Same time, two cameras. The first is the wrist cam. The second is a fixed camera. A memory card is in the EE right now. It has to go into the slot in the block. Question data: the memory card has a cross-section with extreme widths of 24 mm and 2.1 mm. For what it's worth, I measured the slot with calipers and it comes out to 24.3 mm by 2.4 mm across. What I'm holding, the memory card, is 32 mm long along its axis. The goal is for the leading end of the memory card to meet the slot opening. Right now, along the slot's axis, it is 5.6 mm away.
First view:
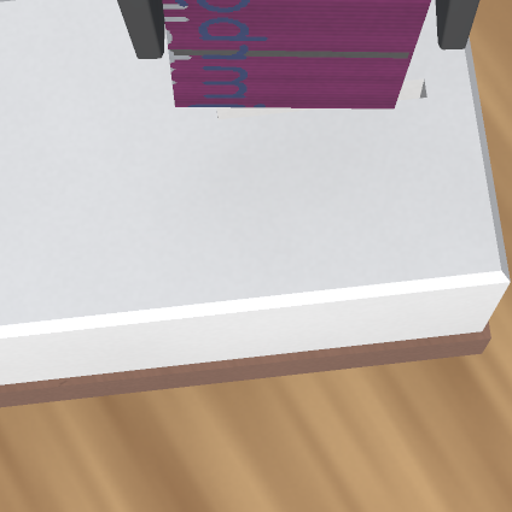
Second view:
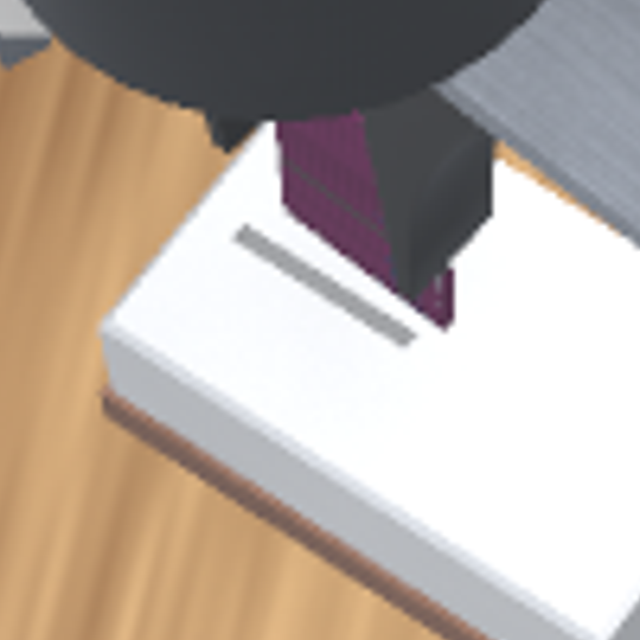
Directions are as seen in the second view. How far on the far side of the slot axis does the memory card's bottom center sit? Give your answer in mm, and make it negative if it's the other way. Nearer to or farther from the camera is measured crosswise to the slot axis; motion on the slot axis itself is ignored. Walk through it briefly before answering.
The second view: bottom at (369, 265), slot at (324, 286)
The first view: bottom at (285, 99), slot at (321, 99)
Let g be the gap along the axis, d the offset away from the second view's camera, and s the offset to the right in the second view
s ≈ 5.3 mm
In the second view it looks 1.4 mm out along the axis: 0.44 g + 0.9 d - 0.01 s = 1.4
In the first view it looks -0.3 mm out along the axis: 0.51 g - 0.5 d - 0.69 s = -0.3
Solving: g = 5.5 mm, d = -1.1 mm
Answer: -1.1
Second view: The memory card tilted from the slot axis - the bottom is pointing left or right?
left
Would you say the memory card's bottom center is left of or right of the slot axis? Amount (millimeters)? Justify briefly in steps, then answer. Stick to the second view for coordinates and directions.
Bottom at (369, 265), slot at (324, 286)
Gap along the axis ≈ 5.6 mm
Pushed straight in, it lands at (372, 287)
Its miss has a component of 47.3 px right
Scale that way ≈ 8.93 px/mm
Offset = 47.3 / 8.93 = 5.3 mm
Answer: 5.3 mm right
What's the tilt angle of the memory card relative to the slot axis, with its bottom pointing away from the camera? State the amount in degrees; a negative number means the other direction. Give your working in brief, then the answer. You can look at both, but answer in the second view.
If it were straight, the memory card would be seen about 26° from end-on
It's seen about 32° from end-on
Its rear end leans 32 - 26 = 6° away from the camera, so its bottom points towards the camera
Answer: -6
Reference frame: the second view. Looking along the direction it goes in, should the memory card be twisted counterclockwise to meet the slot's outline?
Yes.
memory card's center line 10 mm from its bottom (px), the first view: (290, 53)
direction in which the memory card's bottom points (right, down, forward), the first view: [-0.05, 0.12, 0.99]
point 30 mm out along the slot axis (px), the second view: (305, 165)
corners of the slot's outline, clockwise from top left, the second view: (244, 223), (418, 333), (405, 350), (231, 238)
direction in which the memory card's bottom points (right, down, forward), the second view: [0.02, 0.60, 0.80]
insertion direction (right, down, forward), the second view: [0.03, 0.52, 0.86]
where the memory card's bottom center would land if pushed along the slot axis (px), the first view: (285, 126)
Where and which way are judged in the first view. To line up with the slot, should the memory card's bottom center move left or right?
right
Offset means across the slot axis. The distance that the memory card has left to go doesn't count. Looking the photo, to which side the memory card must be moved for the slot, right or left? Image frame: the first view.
Right
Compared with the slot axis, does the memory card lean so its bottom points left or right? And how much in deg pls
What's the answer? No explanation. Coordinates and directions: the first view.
3° left
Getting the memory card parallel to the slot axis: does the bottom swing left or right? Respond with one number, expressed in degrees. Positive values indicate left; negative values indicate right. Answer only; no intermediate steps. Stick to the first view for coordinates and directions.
-3
